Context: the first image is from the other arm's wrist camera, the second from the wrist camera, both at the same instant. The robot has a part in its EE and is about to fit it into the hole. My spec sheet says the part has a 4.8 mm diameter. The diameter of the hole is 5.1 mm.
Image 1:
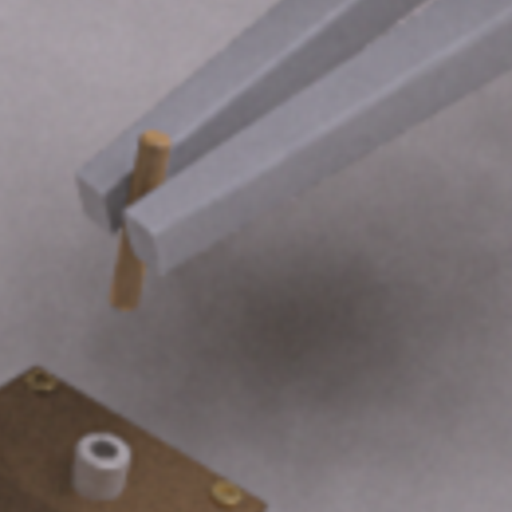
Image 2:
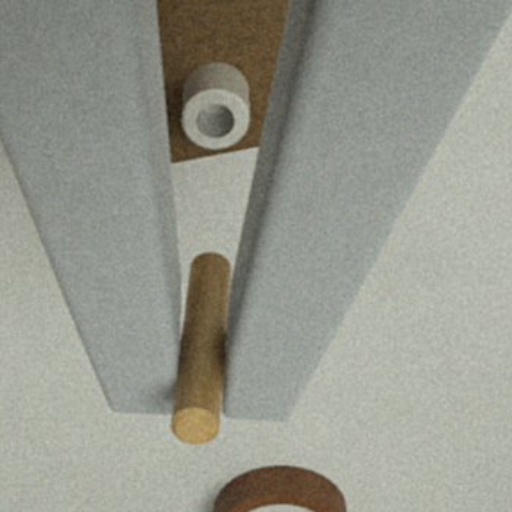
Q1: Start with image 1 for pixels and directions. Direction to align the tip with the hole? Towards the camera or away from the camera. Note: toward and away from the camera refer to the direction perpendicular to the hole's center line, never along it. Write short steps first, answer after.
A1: Image 1: tip at (123, 304), hole at (103, 449)
Image 2: tip at (210, 266), hole at (215, 121)
Let g be the gap along the axis, d the offset away from image 1's camera, and s the offset to the right in image 1
s ≈ -1.3 mm
In image 1 it looks 22.7 mm out along the axis: 0.79 g + 0.61 d = 22.7
In image 2 it looks 16.3 mm out along the axis: 0.5 g - 0.62 d - 0.61 s = 16.3
Solving: g = 29.6 mm, d = -1.1 mm
=> away
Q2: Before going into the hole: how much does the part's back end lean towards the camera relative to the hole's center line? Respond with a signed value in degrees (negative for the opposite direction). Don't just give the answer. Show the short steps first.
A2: Tip at (123, 304)
20 mm back along its center line: (145, 189)
If it were straight, that would be at (144, 193)
The difference has a component of 4.5 px away from the camera
At about 3.33 px/mm, that's 4.5 / 3.33 = 1.4 mm
Its back end leans asin(1.4 / 20) = 4° that way, so its tip points towards the camera
=> -4
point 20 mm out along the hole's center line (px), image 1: (122, 352)
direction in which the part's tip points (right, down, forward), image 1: [-0.14, 0.82, 0.56]
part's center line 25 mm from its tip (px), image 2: (197, 405)
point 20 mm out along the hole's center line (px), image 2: (213, 207)
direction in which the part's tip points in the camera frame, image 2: [0.11, -0.66, 0.74]
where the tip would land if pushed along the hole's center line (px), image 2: (213, 132)
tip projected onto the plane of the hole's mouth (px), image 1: (95, 451)
